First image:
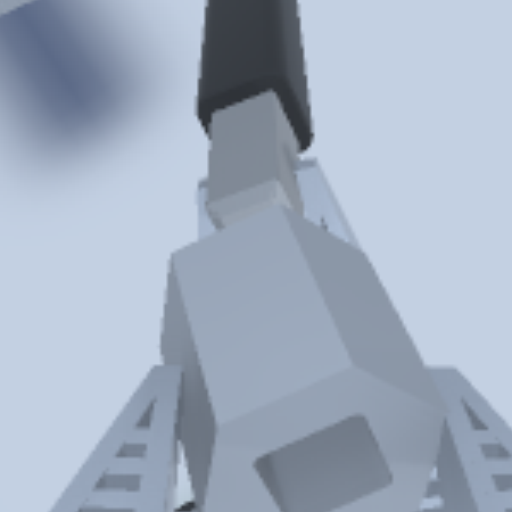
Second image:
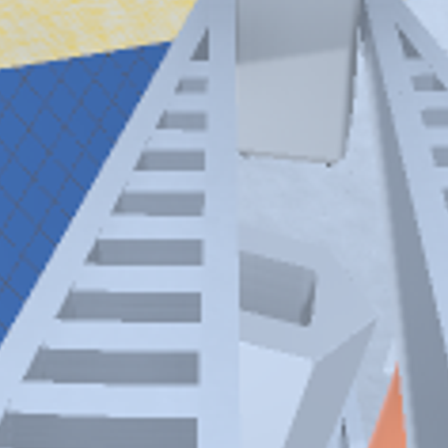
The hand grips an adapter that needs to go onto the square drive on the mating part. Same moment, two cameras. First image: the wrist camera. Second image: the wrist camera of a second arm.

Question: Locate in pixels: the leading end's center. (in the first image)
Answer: [261, 299]
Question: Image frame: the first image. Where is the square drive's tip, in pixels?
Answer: [256, 230]
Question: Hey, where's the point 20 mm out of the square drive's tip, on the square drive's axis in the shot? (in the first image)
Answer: [256, 307]
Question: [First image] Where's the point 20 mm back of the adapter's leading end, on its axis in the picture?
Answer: [297, 396]
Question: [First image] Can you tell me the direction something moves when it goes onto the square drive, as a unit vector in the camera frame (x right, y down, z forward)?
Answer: [0.04, -0.55, 0.83]
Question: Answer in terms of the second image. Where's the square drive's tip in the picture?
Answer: [292, 140]
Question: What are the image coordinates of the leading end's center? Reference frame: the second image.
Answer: [265, 285]
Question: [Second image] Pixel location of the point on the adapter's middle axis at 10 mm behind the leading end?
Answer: [246, 343]
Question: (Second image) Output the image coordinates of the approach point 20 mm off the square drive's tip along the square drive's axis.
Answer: [283, 276]
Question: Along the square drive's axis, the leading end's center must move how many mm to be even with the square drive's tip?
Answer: 25.7 mm
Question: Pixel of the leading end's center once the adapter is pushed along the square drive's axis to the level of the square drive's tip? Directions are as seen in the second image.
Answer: [274, 116]
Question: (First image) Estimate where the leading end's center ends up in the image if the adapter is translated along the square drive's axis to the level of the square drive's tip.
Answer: [260, 199]
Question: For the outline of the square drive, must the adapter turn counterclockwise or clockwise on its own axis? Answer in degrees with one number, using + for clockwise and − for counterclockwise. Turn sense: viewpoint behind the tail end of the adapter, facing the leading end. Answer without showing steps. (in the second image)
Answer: -1
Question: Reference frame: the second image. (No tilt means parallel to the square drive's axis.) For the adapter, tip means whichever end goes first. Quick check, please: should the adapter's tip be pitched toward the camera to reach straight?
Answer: Yes
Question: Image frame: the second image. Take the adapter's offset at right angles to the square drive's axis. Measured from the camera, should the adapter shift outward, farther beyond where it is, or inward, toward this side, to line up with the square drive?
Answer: Inward
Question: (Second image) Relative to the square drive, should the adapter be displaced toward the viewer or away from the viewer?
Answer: Toward the viewer
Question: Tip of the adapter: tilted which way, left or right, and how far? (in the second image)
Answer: 12° to the right
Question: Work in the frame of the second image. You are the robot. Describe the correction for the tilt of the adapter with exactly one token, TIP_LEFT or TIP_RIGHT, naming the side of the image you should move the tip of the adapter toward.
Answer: TIP_LEFT
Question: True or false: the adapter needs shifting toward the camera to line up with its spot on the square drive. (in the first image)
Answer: False
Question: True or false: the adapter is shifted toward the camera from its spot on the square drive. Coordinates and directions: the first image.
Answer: True
